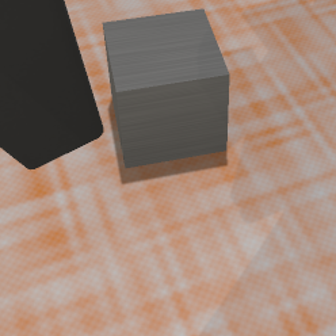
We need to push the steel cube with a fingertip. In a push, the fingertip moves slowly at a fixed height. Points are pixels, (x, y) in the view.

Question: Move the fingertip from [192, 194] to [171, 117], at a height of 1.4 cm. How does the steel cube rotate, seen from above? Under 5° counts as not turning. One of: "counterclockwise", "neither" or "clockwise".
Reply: neither
